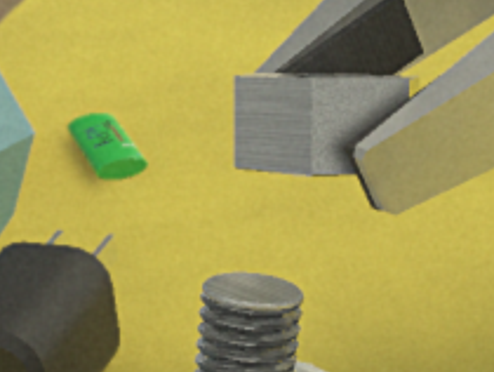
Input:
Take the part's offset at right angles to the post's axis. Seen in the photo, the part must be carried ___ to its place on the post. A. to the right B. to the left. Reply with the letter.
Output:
B
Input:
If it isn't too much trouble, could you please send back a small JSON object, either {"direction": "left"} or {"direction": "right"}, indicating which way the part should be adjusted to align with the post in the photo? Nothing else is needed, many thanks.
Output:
{"direction": "left"}
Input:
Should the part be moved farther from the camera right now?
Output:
No
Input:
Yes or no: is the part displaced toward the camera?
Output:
No
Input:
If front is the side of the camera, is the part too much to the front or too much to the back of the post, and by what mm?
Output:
Too much to the back, 5.9 mm.
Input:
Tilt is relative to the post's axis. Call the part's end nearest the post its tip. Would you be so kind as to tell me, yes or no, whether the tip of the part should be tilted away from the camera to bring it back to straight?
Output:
Yes
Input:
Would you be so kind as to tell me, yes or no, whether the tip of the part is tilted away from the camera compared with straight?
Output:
No
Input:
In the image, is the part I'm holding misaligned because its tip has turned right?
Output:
Yes
